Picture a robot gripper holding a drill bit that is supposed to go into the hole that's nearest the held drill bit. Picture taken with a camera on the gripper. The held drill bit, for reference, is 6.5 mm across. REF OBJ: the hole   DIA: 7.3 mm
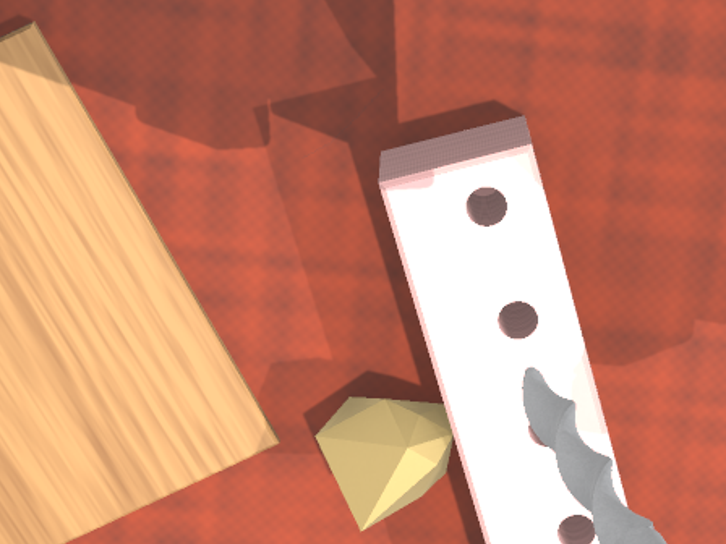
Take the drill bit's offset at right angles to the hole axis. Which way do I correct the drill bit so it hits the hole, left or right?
left
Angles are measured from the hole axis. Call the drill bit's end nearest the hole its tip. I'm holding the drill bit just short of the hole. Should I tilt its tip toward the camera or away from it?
Away from the camera.
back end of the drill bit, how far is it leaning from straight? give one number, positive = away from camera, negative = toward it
+5°
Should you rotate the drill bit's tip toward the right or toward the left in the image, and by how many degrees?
Toward the right, 11°
